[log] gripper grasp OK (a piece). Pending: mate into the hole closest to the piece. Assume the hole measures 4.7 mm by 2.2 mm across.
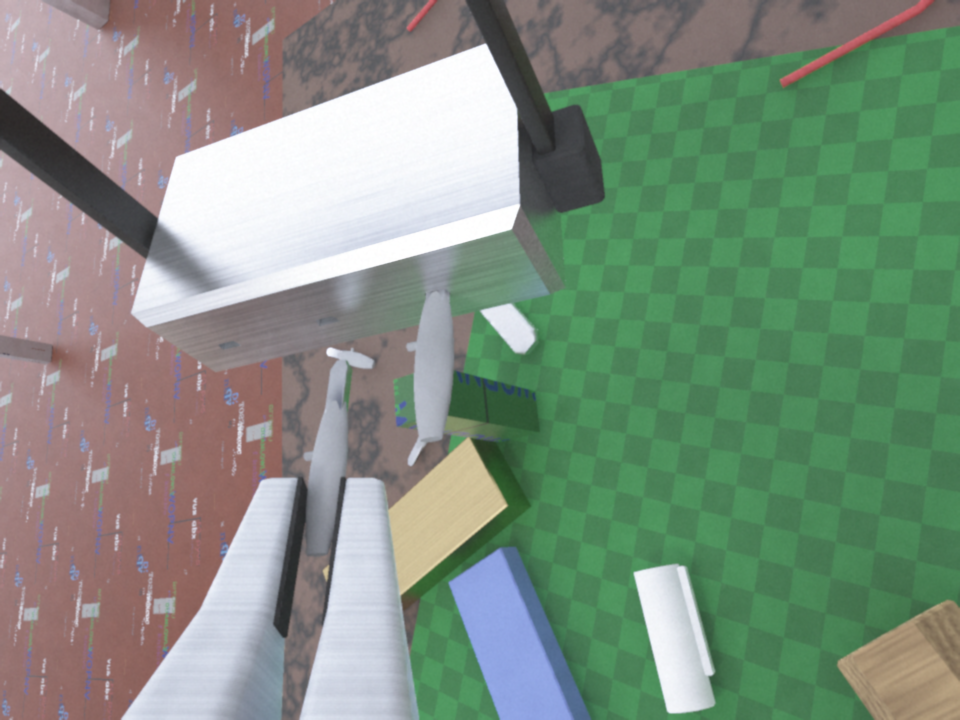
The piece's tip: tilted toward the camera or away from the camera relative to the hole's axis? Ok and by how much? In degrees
Away, 1 degree

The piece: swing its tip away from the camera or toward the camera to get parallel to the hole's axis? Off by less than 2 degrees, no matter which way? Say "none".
none

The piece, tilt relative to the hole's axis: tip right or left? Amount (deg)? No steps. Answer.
Right, 1 degree

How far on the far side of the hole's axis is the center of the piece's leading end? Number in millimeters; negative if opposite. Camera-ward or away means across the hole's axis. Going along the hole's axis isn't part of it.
4

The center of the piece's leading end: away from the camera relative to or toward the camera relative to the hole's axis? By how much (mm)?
Away, 4 mm
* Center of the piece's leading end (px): (341, 361)
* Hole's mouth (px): (326, 320)
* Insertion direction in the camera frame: [0.00, -0.87, 0.50]
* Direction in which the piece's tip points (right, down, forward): [0.01, -0.86, 0.51]
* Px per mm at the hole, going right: 5.3
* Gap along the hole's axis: 6 mm
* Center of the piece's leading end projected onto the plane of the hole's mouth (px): (344, 334)
